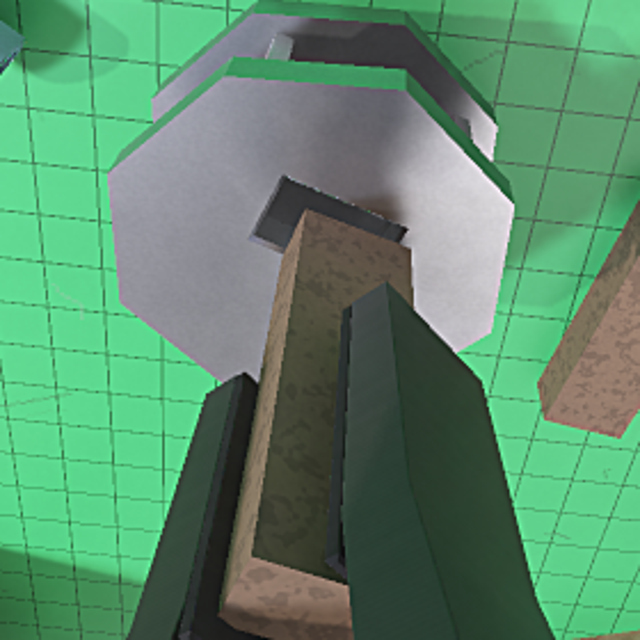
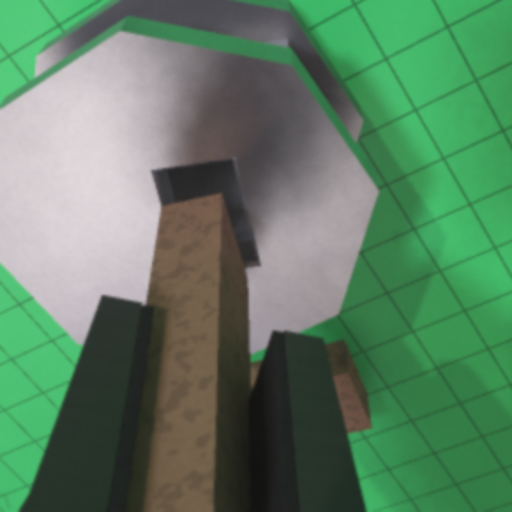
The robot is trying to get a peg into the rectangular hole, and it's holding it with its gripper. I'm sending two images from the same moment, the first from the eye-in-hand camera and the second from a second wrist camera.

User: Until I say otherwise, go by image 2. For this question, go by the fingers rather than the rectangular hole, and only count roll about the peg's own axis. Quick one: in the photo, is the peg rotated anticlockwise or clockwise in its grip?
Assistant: It's rotated anticlockwise in its grip.
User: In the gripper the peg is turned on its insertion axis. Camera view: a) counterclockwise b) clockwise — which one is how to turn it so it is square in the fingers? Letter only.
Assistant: b
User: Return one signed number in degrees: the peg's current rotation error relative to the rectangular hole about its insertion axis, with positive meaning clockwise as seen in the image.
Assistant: -3
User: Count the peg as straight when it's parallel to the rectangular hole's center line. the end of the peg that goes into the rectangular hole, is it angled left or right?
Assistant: left
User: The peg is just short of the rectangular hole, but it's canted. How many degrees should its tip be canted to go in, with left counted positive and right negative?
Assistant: -3°
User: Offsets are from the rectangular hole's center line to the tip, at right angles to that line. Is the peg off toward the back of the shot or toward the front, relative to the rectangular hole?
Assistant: Toward the back
